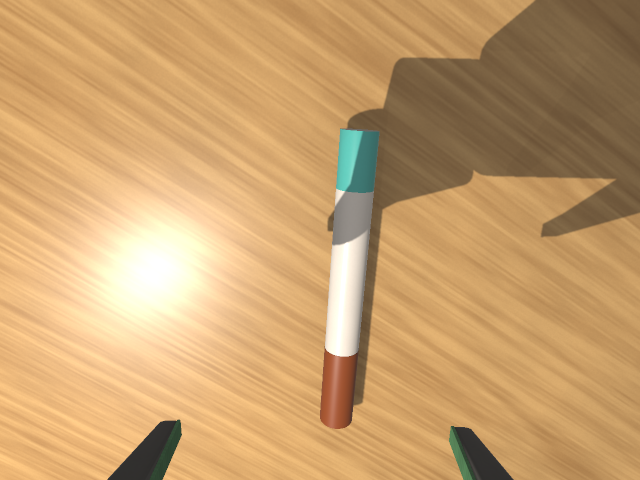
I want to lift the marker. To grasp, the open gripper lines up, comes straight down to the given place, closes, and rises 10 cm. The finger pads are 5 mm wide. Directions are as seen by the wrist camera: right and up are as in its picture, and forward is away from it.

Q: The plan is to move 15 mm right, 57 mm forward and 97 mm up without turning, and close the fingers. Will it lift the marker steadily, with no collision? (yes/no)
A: yes

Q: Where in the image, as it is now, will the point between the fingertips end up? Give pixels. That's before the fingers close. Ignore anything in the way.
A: [352, 140]

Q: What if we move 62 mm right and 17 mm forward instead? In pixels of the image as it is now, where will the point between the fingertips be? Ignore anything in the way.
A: [504, 406]

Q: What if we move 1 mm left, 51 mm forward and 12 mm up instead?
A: [314, 344]

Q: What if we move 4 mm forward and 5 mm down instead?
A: [315, 440]
